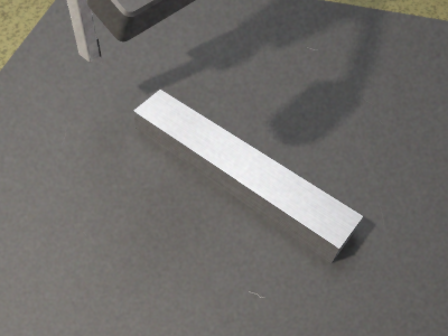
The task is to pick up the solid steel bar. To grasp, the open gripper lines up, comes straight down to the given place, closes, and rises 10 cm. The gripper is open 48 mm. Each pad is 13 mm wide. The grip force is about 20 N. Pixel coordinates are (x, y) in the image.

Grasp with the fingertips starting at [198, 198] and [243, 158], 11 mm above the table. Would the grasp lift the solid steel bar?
No
